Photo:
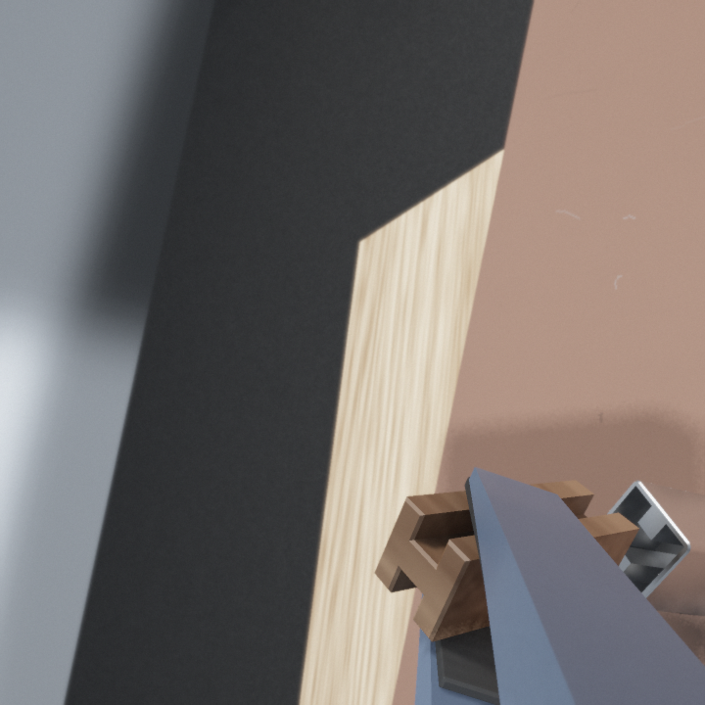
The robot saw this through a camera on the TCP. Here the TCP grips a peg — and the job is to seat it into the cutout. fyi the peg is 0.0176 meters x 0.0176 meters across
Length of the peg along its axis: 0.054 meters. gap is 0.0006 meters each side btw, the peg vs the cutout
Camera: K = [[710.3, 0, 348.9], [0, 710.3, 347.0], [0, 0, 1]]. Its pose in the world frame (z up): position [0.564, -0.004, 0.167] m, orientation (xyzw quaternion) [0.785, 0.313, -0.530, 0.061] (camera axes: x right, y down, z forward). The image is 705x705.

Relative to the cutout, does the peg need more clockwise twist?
Yes.
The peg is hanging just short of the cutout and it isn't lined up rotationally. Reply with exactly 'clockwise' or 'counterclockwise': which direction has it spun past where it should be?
counterclockwise
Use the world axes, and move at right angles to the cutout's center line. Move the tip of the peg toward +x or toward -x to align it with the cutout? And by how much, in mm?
-x, 0.4 mm
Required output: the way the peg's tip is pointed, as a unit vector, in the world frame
[-0.28, 0.02, -0.96]
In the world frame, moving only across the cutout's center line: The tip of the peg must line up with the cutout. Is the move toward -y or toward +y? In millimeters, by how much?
-y, 0.3 mm
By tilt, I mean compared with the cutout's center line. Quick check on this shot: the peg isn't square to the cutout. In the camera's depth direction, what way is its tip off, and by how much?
Away from the camera, 12°
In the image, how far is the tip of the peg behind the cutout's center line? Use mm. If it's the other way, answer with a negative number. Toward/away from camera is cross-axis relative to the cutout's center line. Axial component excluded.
-0.6
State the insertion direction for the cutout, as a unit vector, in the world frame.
[0.00, 0.00, -1.00]
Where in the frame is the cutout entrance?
[634, 542]
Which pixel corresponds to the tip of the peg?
[590, 535]
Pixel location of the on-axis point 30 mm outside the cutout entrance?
[537, 526]
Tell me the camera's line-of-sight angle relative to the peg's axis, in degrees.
34°
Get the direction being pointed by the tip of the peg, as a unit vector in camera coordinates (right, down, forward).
[0.78, 0.06, 0.63]
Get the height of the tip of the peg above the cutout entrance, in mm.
14.7 mm
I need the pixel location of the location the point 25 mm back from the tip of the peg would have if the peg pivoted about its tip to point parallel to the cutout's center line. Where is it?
[503, 520]
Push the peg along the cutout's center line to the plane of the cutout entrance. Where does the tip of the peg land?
[636, 543]
